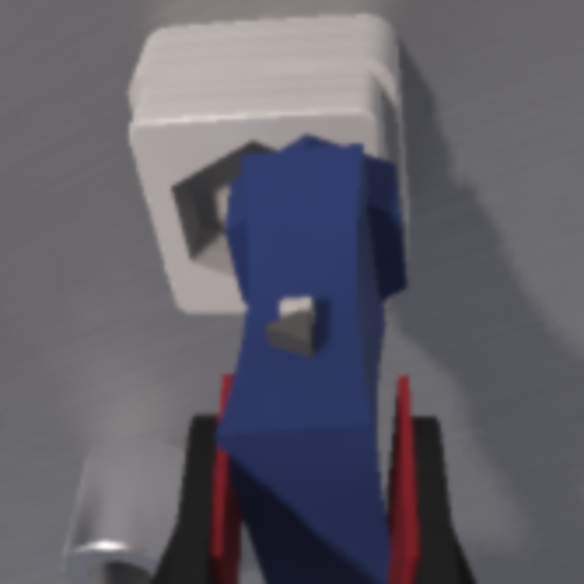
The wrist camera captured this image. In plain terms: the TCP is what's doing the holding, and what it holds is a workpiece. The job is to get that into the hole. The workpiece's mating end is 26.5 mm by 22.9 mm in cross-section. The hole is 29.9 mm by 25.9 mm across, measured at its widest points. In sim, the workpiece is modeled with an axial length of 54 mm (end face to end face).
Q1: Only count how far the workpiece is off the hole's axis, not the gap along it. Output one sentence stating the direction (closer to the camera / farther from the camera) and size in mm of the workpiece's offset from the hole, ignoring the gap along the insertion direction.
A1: The workpiece is 5.5 mm closer to the camera.
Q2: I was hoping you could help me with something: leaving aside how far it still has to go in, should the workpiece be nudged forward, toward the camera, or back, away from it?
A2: back
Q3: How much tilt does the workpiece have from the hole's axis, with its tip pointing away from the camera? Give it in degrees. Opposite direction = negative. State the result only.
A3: 1
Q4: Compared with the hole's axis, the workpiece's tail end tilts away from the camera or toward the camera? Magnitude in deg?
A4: toward, 1°
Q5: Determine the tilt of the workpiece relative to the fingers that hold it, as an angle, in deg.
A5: 0°
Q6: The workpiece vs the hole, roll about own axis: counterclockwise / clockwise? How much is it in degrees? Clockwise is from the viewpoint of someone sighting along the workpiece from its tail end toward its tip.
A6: counterclockwise, 1°
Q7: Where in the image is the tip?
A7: [318, 204]
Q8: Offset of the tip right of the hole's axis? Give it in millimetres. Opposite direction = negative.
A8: 6.9
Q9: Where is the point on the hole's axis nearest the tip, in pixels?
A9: [266, 226]
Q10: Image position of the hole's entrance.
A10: [267, 221]
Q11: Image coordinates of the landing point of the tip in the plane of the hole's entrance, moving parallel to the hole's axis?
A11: [319, 200]
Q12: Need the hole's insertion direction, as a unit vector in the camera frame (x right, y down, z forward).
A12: [0.07, -0.83, 0.55]
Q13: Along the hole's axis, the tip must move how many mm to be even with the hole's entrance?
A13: 1.0 mm
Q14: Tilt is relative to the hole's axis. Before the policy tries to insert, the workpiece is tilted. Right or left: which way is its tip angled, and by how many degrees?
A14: Left, 4 degrees
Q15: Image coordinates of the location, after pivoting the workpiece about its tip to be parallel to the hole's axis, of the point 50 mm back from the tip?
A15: [283, 496]
